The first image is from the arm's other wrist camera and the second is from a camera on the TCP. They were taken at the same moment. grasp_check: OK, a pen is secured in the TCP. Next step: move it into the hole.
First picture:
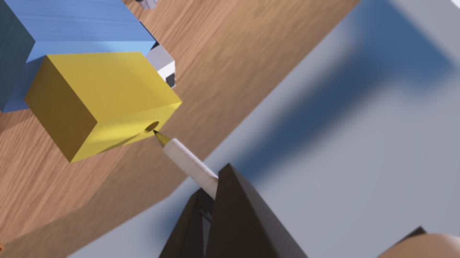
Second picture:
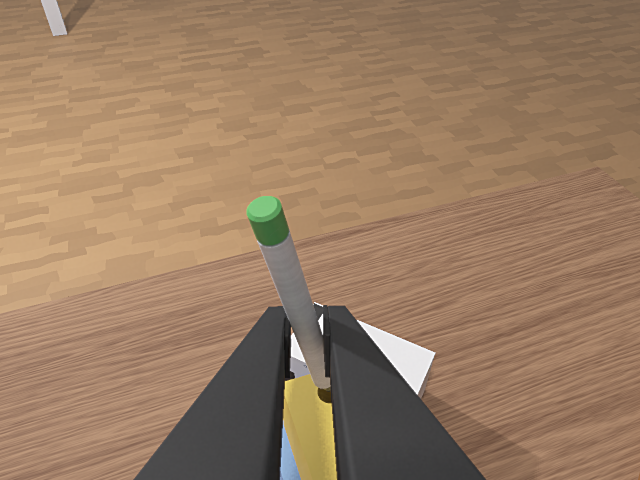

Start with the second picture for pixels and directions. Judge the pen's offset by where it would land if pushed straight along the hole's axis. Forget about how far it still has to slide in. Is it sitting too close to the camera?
Yes
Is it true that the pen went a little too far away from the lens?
No
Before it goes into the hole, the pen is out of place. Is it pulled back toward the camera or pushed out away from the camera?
Pulled back
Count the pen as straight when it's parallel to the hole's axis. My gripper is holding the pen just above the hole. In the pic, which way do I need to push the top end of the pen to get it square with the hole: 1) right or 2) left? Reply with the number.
1
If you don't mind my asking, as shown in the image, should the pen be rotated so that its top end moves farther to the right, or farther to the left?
Its top end should move 10° farther to the right.
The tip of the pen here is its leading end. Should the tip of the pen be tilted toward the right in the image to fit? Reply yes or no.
no
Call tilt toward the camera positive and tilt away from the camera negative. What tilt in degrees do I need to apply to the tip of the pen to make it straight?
+6°
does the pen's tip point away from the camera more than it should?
yes
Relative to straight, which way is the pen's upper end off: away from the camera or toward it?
Its upper end is off toward the camera.
